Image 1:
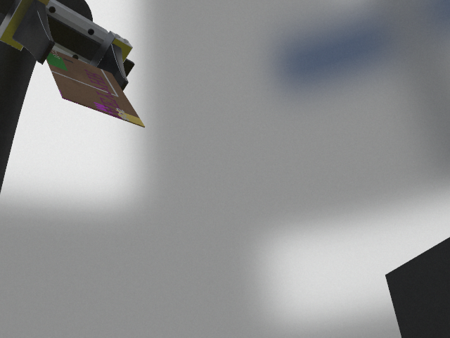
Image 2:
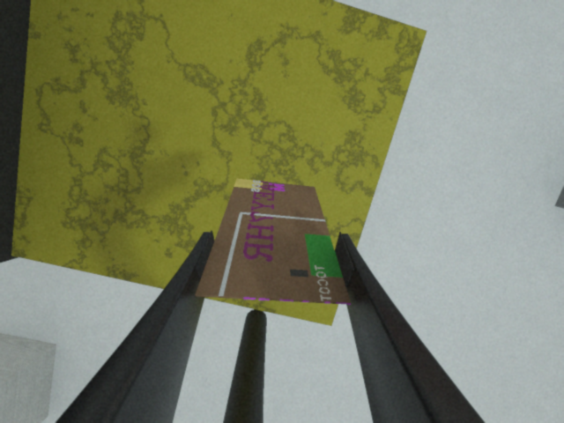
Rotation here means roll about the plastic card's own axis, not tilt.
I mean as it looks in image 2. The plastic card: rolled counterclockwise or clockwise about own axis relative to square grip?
Clockwise
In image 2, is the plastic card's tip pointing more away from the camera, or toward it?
Away
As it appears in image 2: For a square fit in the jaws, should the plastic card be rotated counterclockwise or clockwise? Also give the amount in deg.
6 deg counterclockwise
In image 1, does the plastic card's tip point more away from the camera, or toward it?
Toward
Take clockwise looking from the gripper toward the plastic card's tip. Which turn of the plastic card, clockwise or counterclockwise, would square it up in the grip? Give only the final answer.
Counterclockwise
